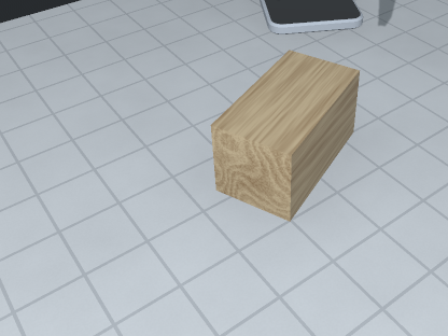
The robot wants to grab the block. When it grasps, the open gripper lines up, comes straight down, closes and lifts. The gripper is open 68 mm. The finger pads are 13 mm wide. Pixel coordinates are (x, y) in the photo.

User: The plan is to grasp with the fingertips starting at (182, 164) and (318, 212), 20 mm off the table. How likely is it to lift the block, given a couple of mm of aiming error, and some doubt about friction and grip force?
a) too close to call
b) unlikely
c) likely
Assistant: b
